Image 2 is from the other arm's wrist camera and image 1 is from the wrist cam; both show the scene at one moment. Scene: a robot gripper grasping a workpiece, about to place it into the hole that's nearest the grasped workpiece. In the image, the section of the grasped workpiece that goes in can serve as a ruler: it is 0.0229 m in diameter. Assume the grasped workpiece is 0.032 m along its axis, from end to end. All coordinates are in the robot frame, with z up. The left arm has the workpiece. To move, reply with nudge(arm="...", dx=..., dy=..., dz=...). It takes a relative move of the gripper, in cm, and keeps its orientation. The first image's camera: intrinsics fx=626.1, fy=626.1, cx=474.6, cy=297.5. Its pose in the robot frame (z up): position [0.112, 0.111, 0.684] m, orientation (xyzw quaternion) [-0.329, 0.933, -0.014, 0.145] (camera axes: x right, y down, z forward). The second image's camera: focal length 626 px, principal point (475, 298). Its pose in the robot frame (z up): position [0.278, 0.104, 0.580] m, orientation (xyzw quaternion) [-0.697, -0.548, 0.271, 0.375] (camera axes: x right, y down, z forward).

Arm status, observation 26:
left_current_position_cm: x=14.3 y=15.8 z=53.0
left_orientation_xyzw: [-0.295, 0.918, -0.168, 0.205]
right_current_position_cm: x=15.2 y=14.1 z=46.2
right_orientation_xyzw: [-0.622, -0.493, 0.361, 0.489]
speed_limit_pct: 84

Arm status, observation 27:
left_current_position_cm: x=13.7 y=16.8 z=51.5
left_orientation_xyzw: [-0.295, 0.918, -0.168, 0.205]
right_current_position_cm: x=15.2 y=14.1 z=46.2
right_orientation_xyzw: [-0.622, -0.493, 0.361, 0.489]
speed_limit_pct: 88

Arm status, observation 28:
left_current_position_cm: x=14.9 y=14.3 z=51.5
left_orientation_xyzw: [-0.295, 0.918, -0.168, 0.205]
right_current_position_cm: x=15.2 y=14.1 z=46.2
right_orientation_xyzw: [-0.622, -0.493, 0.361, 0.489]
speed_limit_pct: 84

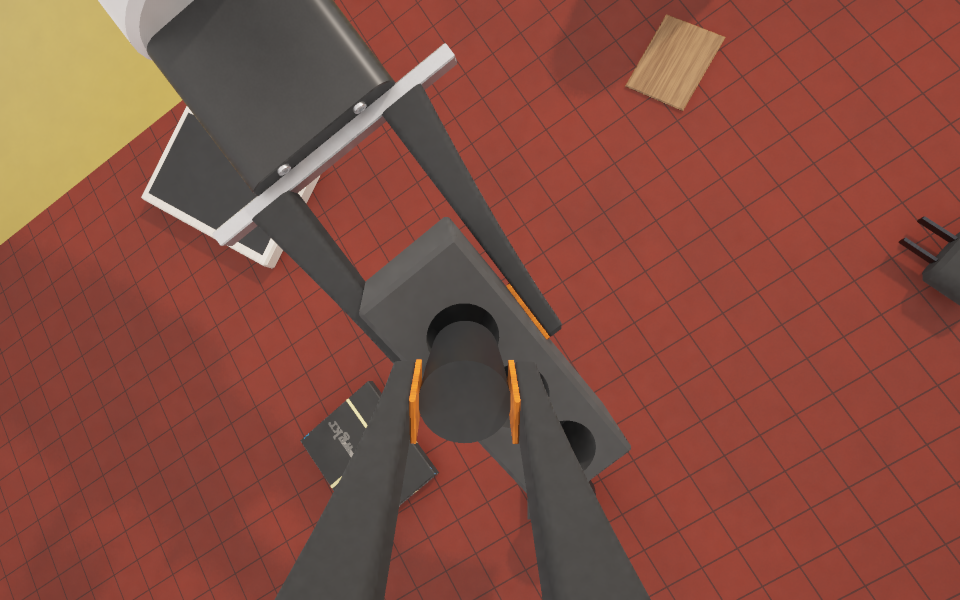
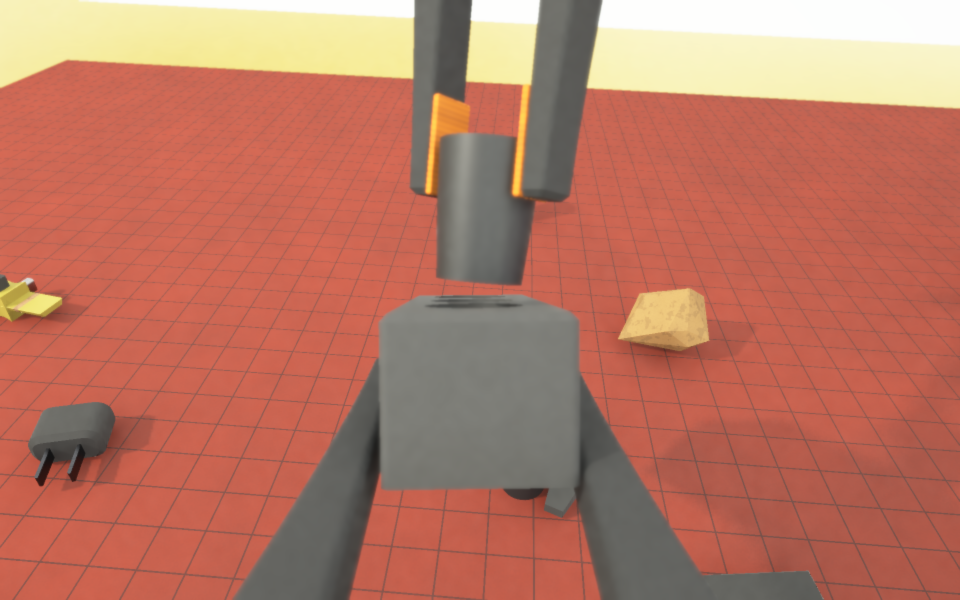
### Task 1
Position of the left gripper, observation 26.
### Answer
x=14.3 y=15.8 z=53.0

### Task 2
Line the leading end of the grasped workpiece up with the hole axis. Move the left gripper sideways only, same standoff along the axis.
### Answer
nudge(arm="left", dx=0.1, dy=-0.2, dz=0.1)
